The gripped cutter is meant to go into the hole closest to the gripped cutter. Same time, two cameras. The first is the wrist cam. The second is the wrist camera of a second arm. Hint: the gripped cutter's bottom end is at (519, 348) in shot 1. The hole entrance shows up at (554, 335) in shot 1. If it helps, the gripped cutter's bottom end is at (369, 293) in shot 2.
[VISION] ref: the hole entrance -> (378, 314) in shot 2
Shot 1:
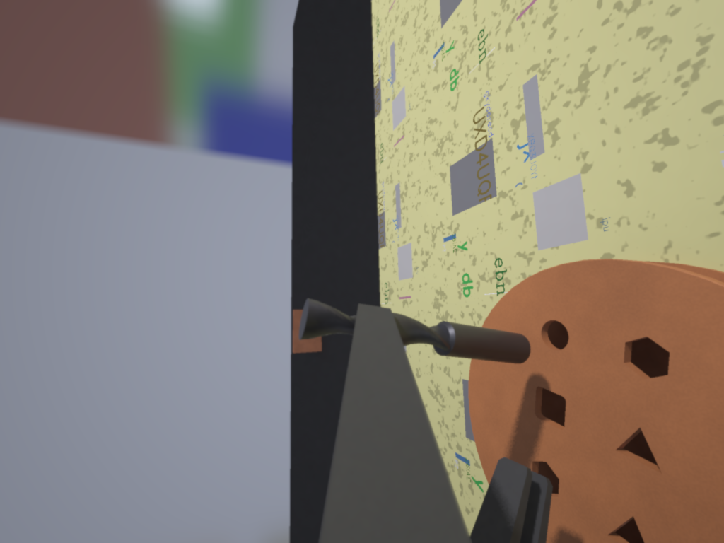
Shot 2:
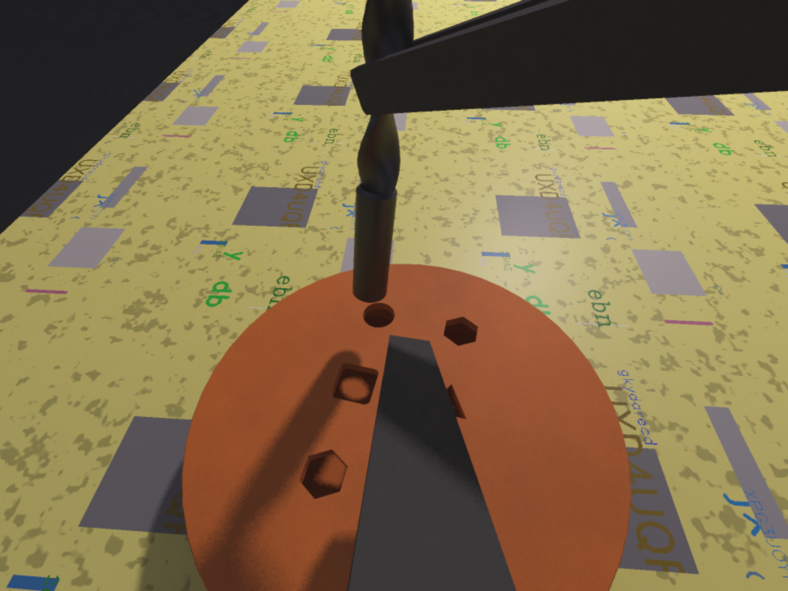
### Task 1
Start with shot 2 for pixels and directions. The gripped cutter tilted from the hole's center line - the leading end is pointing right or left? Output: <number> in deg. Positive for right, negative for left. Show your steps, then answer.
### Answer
Leading end at (369, 293)
50 mm back along its center line: (378, 167)
If it were straight, that would be at (360, 179)
The difference has a component of 18.8 px right
At about 3.42 px/mm, that's 18.8 / 3.42 = 5.5 mm
Its rear end leans asin(5.5 / 50) = 6° that way, so its leading end points left
Final answer: -6
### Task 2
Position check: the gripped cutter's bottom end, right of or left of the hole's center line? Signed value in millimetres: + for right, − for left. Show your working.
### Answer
Leading end at (369, 293), hole at (378, 314)
Gap along the axis ≈ 19.2 mm
Pushed straight in, it lands at (371, 324)
Its miss has a component of 7.6 px left
Scale that way ≈ 2.39 px/mm
Offset = 7.6 / 2.39 = 3.2 mm
Final answer: -3.2
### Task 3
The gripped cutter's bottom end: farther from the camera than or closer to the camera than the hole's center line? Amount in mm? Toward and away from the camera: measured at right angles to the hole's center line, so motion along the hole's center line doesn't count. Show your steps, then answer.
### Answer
Shot 2: leading end at (369, 293), hole at (378, 314)
Shot 1: leading end at (519, 348), hole at (554, 335)
Let g be the gap along the axis, d the offset away from shot 2's camera, and s the offset to the right in shot 2
s ≈ -3.2 mm
In shot 2 it looks 8.2 mm out along the axis: 0.62 g + 0.79 d + 0.01 s = 8.2
In shot 1 it looks 4.7 mm across the axis (down is positive): -1.0 d - 0.04 s = 4.7
Solving: g = 19.1 mm, d = -4.6 mm
Final answer: closer, 4.6 mm
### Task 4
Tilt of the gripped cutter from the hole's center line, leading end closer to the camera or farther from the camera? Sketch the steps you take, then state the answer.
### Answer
Leading end at (369, 293)
50 mm back along its center line: (378, 167)
If it were straight, that would be at (360, 179)
The difference has a component of 13.5 px farther from the camera
At about 1.91 px/mm, that's 13.5 / 1.91 = 7.1 mm
Its rear end leans asin(7.1 / 50) = 8° that way, so its leading end points closer to the camera
Final answer: closer
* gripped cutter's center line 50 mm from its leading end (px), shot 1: (427, 336)
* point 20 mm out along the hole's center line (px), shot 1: (521, 337)
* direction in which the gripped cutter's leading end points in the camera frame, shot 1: [0.88, 0.19, 0.43]
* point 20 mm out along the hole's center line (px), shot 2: (377, 282)
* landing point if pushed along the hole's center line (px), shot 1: (550, 346)
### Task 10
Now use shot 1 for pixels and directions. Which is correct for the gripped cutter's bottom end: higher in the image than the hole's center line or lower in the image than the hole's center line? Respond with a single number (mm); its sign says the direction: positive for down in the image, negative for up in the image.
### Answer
4.7
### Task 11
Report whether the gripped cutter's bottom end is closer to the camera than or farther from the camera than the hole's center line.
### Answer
farther
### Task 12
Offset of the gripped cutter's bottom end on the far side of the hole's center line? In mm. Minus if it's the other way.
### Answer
3.1
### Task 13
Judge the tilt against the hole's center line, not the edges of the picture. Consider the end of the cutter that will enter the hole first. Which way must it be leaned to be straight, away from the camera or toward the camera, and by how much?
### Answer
Toward the camera, 6°
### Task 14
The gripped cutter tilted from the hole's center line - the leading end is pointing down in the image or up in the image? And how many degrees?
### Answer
down, 8°
